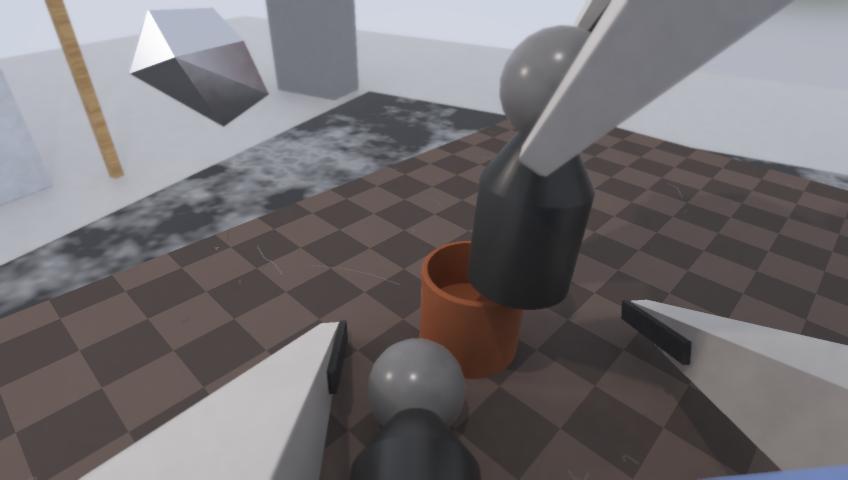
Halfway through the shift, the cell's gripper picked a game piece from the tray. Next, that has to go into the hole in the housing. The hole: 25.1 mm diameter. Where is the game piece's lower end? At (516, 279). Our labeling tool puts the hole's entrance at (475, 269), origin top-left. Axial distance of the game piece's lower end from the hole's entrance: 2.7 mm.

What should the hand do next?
Swing the game piece's top 4 deg nearer to the camera, pivoting on its bottom. Move the game piece 10.5 mm to the left and 5.2 mm further from the camera. Then slide it straight in.
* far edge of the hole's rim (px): (480, 243)
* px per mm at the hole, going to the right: 3.9
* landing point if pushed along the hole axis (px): (515, 288)
